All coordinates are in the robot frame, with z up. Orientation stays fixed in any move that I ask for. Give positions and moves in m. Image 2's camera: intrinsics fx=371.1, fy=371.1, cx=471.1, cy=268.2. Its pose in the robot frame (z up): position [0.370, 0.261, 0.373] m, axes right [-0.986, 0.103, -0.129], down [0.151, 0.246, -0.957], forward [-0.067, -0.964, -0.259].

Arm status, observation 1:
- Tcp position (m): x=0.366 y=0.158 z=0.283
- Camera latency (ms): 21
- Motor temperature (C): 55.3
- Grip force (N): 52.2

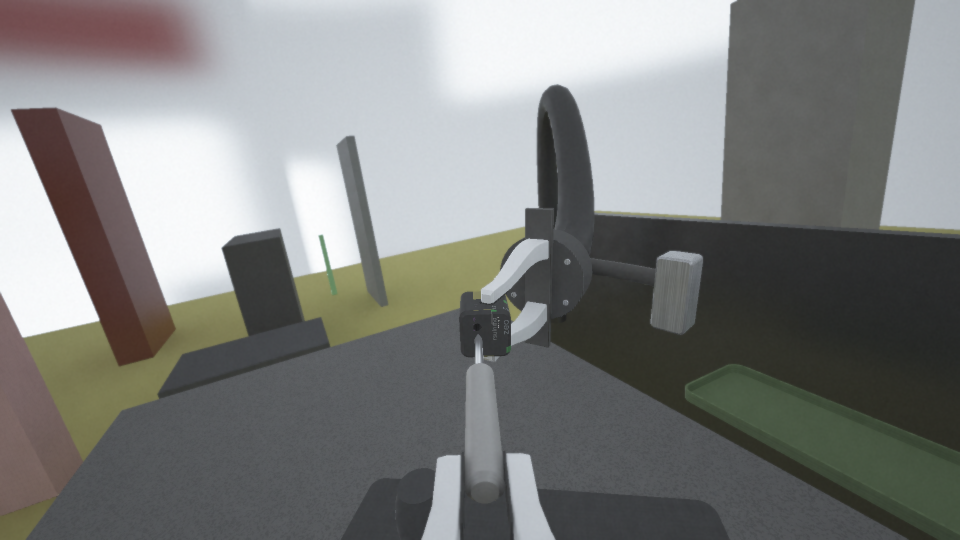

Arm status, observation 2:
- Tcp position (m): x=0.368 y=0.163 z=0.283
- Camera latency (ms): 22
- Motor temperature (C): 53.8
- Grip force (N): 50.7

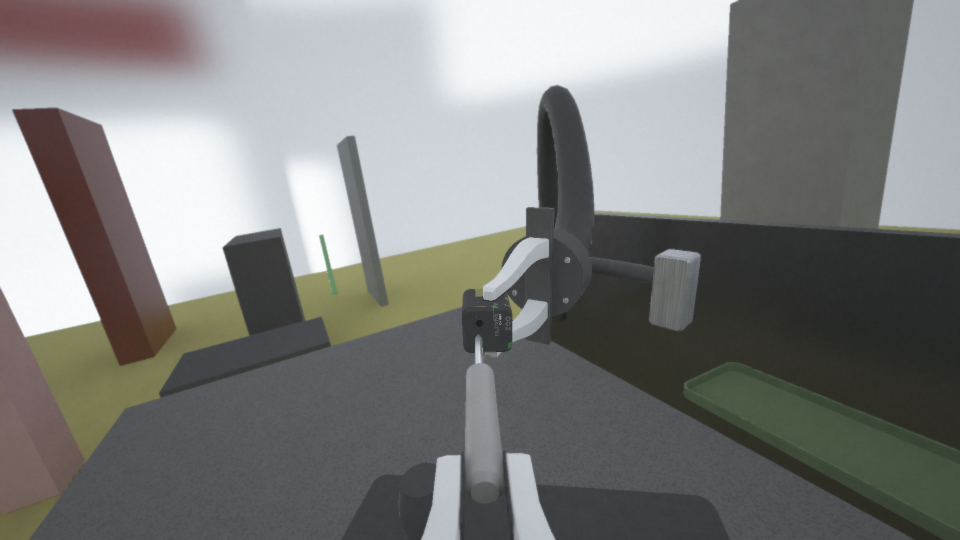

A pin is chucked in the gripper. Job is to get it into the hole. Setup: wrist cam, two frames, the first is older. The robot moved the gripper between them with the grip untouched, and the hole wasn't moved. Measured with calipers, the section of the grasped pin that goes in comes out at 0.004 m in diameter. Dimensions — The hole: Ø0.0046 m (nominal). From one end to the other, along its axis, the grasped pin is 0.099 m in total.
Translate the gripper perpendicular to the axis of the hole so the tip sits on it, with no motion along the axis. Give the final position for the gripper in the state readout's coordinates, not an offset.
x=0.367 y=0.163 z=0.283
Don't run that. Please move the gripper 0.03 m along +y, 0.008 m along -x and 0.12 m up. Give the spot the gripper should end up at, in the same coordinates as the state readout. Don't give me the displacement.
x=0.360 y=0.193 z=0.403
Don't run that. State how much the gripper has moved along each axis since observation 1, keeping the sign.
x=0.002 y=0.005 z=0.000
